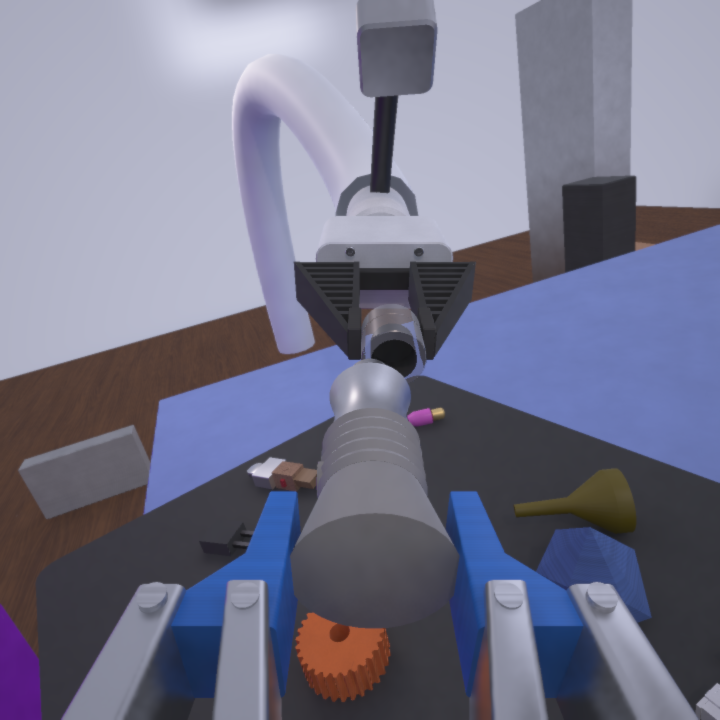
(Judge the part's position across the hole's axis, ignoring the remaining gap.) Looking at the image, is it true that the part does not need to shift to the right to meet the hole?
No
